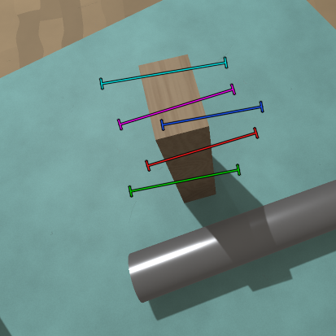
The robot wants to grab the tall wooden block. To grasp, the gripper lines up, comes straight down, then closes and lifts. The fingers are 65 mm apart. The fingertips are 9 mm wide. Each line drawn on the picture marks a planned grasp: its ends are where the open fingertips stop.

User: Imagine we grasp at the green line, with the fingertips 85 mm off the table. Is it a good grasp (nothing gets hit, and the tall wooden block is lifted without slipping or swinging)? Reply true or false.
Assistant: false
